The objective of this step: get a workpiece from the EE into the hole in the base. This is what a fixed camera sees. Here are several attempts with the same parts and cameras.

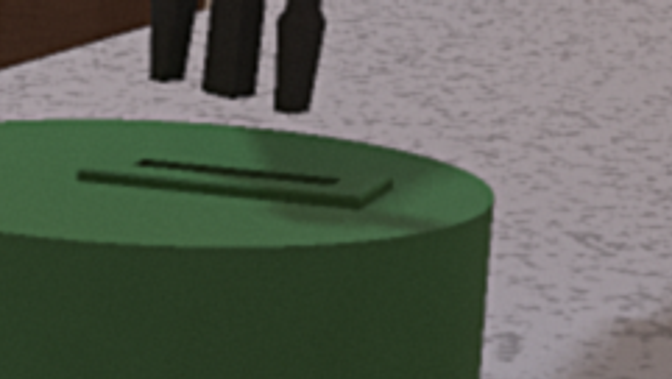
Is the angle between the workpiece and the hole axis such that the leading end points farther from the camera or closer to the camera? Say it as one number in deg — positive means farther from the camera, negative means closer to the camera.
1
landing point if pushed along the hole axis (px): (224, 174)
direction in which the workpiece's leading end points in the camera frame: [-0.09, 0.93, 0.35]

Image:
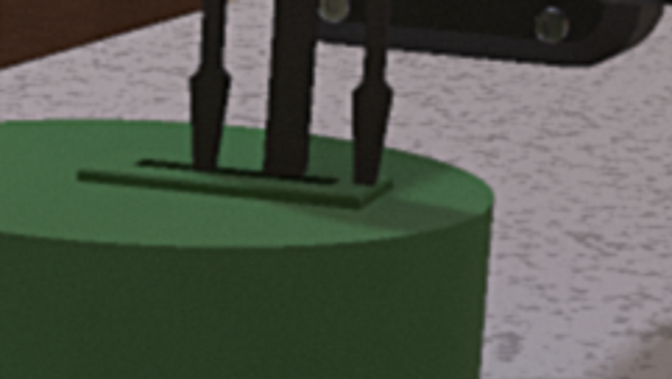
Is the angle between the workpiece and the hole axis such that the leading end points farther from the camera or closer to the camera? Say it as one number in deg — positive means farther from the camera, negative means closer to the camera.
0
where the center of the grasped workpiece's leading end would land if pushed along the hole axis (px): (284, 177)
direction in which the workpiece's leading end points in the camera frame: [-0.05, 0.94, 0.34]

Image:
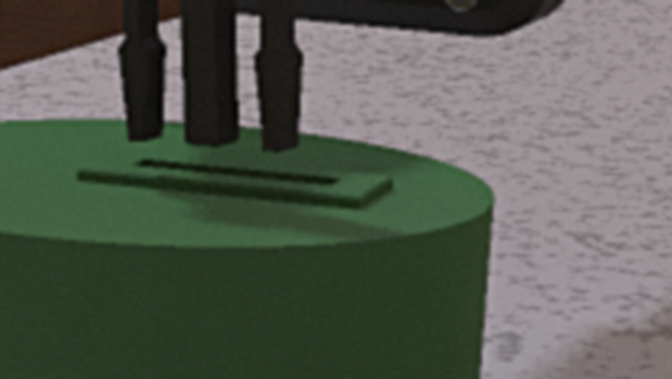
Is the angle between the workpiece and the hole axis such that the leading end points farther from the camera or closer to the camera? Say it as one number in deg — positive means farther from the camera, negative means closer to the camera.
-1
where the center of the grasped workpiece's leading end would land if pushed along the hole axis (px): (210, 185)
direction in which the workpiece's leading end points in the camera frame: [0.04, 0.95, 0.32]

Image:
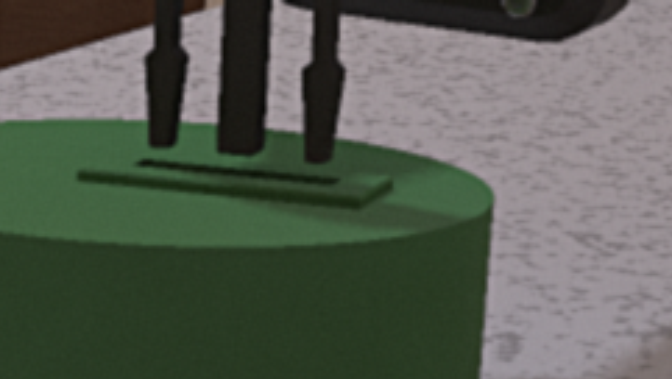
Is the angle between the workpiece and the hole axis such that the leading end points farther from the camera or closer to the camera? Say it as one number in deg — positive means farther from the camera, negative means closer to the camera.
0
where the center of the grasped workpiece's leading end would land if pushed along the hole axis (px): (239, 172)
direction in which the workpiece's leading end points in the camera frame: [-0.04, 0.94, 0.34]

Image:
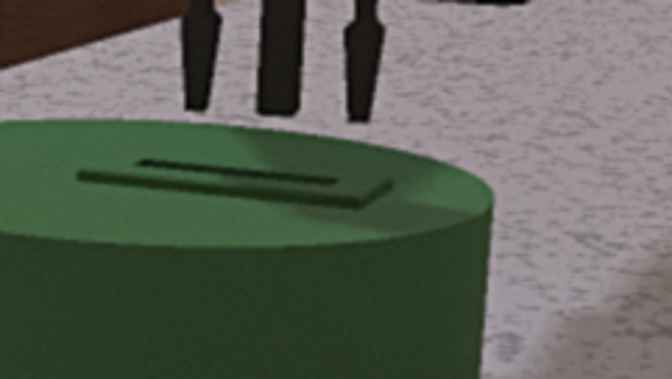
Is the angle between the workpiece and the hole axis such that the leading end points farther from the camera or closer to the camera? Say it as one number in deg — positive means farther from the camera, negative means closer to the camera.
0
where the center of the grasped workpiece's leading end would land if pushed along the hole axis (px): (274, 175)
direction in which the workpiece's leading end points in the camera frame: [-0.04, 0.94, 0.34]

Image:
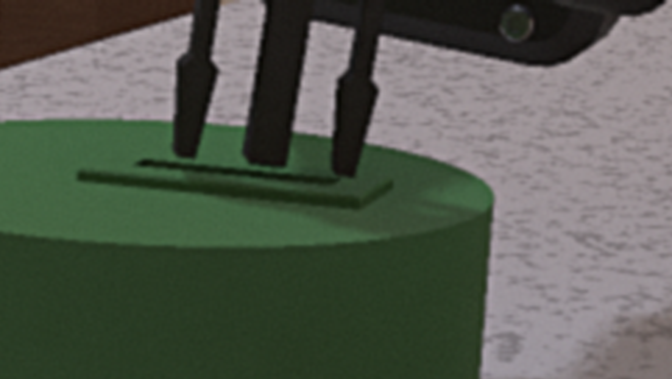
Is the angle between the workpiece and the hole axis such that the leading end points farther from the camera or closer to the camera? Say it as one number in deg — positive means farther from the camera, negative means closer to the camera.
2
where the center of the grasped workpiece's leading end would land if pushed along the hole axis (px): (262, 174)
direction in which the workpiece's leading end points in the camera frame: [-0.14, 0.91, 0.38]

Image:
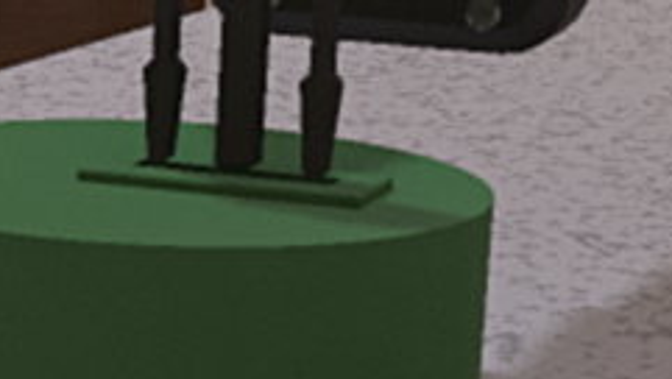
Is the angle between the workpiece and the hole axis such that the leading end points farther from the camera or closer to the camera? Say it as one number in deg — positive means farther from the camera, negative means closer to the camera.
0
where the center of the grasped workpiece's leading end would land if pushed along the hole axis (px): (237, 171)
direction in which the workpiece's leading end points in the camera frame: [-0.04, 0.94, 0.33]

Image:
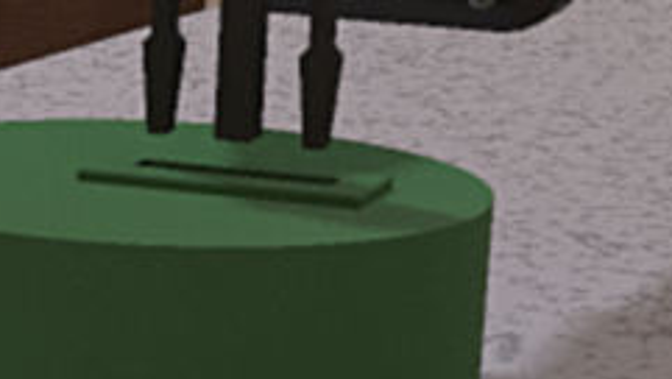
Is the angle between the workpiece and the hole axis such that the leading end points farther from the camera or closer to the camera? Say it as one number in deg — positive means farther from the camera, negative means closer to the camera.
0
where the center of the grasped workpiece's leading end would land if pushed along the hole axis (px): (236, 172)
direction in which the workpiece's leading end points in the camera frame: [-0.04, 0.94, 0.34]
